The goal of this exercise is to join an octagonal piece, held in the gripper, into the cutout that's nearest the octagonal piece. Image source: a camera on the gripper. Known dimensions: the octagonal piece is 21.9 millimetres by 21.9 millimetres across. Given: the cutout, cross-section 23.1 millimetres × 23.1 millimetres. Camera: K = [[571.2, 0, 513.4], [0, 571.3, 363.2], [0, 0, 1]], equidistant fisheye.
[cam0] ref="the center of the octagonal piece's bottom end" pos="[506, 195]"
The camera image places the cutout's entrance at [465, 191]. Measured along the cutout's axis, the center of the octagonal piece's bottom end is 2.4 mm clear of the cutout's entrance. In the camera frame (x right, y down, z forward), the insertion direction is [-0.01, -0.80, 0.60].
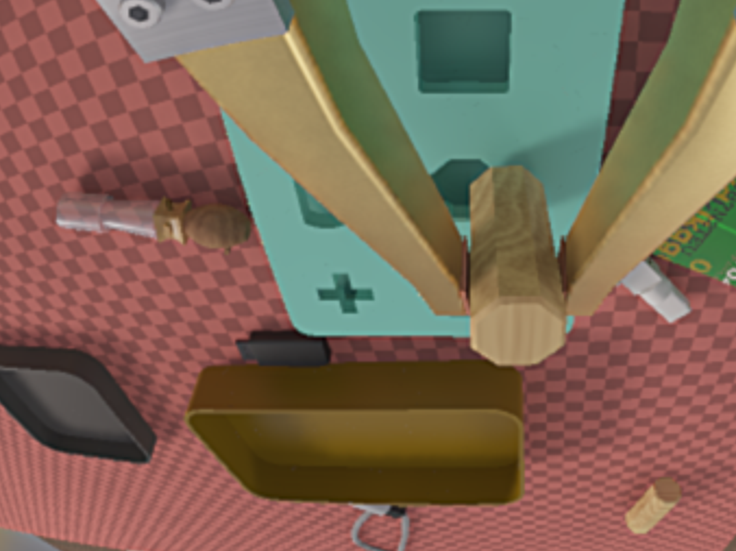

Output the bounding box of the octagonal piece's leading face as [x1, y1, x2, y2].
[474, 167, 538, 221]
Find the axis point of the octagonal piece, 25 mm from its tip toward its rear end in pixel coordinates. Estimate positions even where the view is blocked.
[510, 241]
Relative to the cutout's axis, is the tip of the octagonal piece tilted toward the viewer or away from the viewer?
away
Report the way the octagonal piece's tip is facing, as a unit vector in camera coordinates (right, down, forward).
[-0.05, -0.74, 0.67]
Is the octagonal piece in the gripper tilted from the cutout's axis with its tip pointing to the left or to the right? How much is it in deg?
2.1 degrees left
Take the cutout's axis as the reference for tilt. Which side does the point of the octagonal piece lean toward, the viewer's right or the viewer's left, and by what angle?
The viewer's left, 2.1°
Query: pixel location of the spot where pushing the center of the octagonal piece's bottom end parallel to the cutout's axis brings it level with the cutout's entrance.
[506, 190]
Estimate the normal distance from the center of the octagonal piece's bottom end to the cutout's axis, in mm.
12.8
